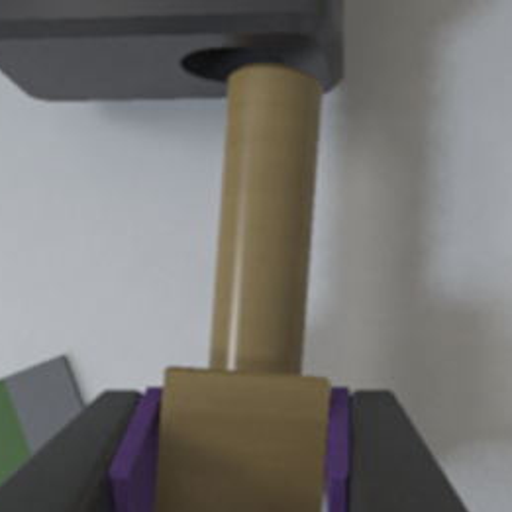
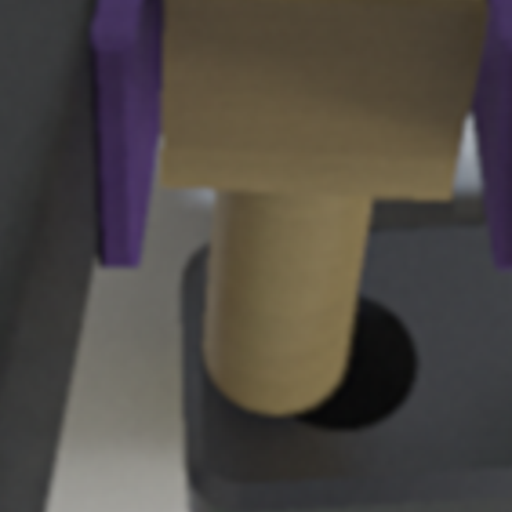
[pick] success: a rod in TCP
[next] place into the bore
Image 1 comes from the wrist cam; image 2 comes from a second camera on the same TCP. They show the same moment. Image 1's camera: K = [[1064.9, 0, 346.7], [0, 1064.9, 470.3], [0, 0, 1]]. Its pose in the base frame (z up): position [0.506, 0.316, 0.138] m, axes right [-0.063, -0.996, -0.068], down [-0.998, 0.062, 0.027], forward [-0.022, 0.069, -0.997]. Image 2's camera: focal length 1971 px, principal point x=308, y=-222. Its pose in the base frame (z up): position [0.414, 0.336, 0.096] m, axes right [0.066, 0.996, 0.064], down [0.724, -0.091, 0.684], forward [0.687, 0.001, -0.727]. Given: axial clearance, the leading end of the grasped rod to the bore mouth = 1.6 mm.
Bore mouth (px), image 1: x=232, y=65
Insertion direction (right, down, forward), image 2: [0.00, 0.73, 0.69]
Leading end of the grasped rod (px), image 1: x=276, y=79
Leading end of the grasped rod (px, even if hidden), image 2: x=274, y=352
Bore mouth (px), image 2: x=341, y=361
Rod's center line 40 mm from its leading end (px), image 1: x=251, y=429
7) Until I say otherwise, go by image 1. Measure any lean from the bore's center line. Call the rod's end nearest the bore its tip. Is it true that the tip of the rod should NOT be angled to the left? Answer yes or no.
no
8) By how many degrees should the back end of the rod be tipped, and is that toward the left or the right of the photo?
4°, toward the right.
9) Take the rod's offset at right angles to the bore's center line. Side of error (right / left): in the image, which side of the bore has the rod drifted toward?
Right
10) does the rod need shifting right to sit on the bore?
no
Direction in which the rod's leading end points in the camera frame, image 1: [0.07, -1.00, -0.01]
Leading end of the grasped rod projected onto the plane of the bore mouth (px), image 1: x=276, y=65
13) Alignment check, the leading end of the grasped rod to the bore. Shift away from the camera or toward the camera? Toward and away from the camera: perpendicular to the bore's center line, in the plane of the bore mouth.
Away
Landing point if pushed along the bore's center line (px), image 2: x=274, y=363
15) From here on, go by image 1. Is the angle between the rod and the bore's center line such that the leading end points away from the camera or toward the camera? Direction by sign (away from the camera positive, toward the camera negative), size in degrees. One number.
1
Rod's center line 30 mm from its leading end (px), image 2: x=301, y=118
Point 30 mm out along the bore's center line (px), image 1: x=232, y=329
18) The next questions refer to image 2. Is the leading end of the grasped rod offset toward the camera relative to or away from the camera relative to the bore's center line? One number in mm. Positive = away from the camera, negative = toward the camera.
-0.2
